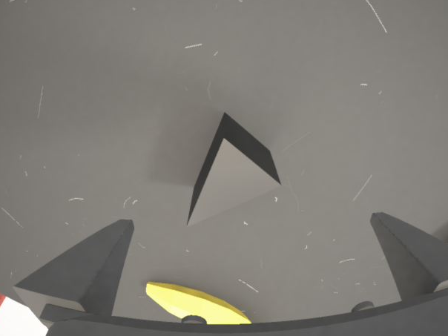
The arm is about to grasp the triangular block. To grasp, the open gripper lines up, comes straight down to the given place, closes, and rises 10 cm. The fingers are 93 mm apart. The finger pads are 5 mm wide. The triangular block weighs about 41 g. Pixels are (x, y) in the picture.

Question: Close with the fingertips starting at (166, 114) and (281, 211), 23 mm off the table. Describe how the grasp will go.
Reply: It's held firmly, and lifts cleanly.
